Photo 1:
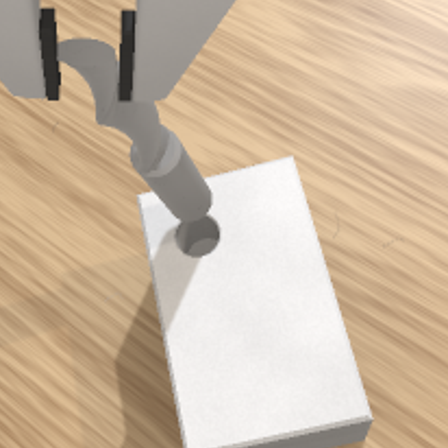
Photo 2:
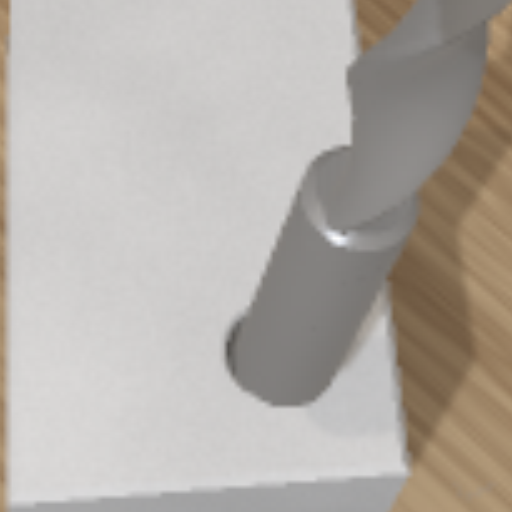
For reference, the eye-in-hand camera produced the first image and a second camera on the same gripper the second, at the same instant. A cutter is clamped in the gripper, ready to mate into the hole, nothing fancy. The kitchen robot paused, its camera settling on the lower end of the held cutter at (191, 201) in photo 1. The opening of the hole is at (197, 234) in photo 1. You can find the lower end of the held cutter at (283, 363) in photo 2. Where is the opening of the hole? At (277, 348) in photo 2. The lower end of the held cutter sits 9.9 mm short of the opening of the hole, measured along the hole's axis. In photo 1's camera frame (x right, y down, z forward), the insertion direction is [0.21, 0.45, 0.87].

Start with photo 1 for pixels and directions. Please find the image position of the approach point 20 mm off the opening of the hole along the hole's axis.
(185, 208)

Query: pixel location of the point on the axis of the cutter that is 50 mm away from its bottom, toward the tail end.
(139, 130)

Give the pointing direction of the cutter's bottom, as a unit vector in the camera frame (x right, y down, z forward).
[0.28, 0.38, 0.88]

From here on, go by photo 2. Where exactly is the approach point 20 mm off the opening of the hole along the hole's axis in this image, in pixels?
(300, 278)

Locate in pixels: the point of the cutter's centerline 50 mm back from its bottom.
(393, 126)

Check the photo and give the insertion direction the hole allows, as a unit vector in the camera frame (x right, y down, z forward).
[-0.27, 0.54, 0.80]

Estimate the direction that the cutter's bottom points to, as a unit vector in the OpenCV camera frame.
[-0.34, 0.58, 0.74]

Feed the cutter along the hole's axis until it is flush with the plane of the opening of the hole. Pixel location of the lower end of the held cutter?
(272, 395)

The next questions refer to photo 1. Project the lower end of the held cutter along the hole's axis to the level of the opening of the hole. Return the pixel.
(196, 214)

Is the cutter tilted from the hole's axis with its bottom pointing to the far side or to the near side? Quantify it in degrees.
Far side, 2°

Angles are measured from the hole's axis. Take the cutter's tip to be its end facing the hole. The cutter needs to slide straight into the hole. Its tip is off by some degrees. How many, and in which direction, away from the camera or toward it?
2 degrees, away from the camera.

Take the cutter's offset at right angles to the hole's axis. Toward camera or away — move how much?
5.5 mm toward the camera.

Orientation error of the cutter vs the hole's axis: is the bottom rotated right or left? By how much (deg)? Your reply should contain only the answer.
Right, 5°

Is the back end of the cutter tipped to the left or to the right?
left

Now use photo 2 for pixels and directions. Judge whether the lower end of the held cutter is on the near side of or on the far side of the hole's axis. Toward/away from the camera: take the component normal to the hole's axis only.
Near side

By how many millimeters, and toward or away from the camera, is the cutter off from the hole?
5.8 mm toward the camera.
